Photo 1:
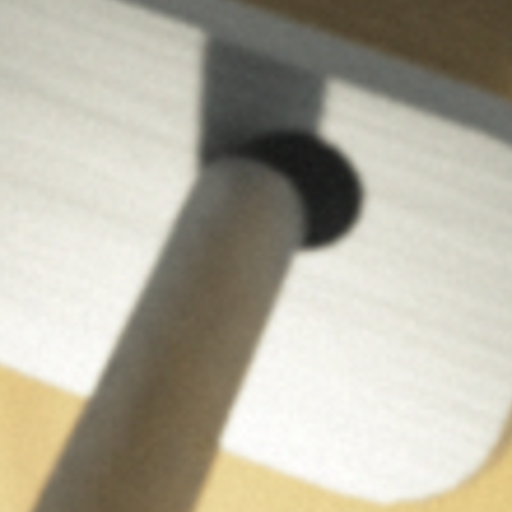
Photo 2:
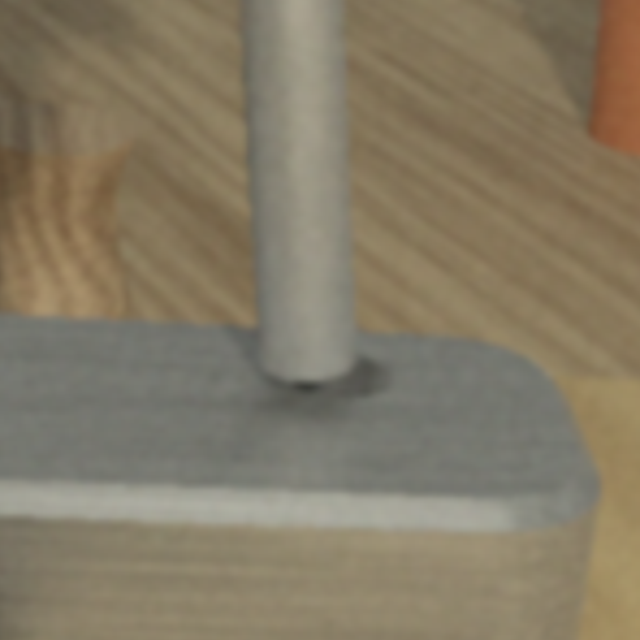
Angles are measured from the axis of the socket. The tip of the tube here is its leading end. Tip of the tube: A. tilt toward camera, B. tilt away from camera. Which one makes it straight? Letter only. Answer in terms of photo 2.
A

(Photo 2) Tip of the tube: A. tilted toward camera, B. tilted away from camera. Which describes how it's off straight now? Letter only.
B

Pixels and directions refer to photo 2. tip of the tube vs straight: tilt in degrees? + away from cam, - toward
+2°

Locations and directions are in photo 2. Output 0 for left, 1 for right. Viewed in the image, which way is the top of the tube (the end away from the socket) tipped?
0

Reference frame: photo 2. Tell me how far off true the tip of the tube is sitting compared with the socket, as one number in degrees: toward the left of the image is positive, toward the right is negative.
-8°

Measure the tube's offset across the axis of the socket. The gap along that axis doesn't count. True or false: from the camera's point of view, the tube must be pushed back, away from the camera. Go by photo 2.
True

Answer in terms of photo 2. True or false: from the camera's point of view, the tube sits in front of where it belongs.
True

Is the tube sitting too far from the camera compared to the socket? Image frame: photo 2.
No

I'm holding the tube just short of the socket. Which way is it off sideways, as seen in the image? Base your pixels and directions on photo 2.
Left.

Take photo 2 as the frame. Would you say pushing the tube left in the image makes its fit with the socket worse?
Yes

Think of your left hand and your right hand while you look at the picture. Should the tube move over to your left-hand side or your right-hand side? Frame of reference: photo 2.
It should move over to the right-hand side.
